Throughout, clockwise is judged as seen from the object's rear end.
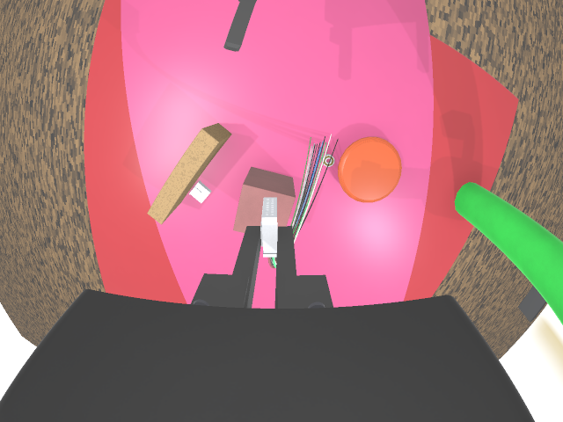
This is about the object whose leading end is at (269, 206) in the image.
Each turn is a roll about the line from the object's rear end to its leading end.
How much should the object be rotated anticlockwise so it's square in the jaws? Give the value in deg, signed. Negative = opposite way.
+1
